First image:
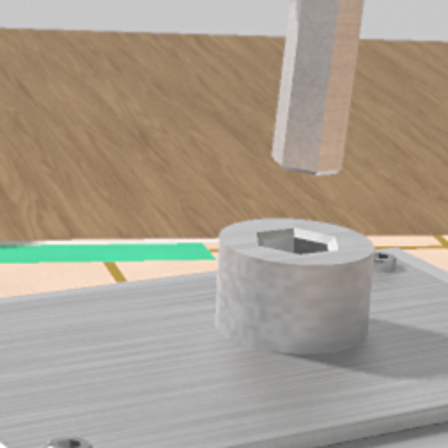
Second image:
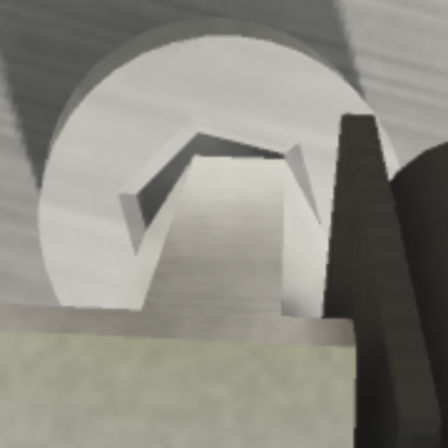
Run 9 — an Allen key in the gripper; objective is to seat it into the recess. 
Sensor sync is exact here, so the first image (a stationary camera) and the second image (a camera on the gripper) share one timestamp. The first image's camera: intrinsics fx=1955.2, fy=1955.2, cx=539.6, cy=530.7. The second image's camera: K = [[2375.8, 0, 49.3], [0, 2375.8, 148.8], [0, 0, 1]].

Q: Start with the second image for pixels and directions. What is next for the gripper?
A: Tilt the Allen key's rear end 4 deg right, pivoting on its tip. Twist it 13 deg clockwise, as seen from its rear end. Shift the Allen key 0.0010 m down in the image. Then push it straight in.
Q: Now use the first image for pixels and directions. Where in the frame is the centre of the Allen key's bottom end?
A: (305, 167)
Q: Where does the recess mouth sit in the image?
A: (297, 241)
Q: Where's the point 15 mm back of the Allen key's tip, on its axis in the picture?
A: (320, 56)
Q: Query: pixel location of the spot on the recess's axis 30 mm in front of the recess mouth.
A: (310, 21)
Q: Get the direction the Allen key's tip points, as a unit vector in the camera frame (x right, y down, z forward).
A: [-0.17, 0.91, 0.37]
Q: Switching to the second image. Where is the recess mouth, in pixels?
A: (222, 218)
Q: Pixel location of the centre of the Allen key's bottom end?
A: (236, 234)
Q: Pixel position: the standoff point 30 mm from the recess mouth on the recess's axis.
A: (252, 329)
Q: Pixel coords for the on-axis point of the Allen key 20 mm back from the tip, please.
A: (226, 301)
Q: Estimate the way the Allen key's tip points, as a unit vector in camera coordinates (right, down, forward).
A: [0.10, -0.12, 0.99]
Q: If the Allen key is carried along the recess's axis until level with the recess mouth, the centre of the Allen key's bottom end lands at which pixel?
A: (227, 202)
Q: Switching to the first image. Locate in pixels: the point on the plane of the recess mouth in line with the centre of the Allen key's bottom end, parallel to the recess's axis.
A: (301, 243)
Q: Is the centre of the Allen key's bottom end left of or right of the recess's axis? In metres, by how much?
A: 0.0006 m right
